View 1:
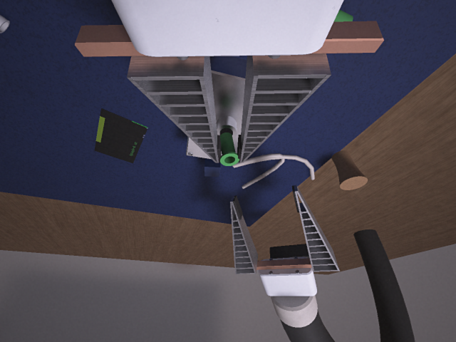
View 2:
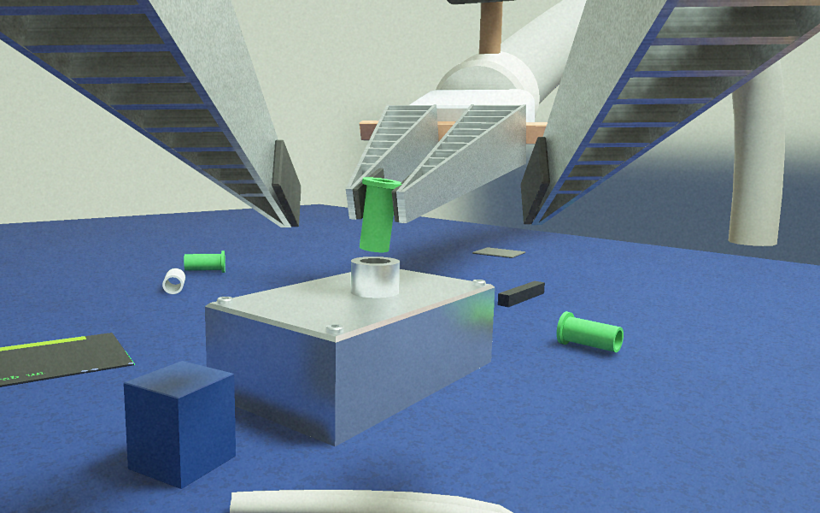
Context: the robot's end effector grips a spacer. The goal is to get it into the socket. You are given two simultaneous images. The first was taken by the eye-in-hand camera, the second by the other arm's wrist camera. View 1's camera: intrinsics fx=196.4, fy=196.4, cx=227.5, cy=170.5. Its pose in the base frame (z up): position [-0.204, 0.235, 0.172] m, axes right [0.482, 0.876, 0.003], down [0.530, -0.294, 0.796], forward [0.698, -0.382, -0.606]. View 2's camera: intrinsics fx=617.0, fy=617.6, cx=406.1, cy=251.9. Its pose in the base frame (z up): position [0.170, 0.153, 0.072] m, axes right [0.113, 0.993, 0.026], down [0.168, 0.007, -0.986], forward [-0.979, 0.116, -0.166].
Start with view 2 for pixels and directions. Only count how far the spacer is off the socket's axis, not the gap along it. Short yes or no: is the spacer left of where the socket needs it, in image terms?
Yes

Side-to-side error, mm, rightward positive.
-0.6 mm

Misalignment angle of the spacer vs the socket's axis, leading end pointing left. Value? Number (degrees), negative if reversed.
6

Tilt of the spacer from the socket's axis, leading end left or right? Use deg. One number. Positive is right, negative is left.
-6

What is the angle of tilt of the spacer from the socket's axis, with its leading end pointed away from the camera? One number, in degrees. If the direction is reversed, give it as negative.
3
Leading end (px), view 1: (225,137)
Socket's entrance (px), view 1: (226,133)
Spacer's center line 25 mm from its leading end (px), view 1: (229,156)
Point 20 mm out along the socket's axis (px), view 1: (226,147)
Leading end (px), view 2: (374,248)
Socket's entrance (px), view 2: (375,260)
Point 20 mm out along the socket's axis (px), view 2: (376,214)
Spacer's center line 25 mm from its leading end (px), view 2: (381,190)
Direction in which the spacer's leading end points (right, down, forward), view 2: [-0.14, 0.97, 0.21]
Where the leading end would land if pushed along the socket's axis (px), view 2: (373,261)
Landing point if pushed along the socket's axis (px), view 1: (226,133)
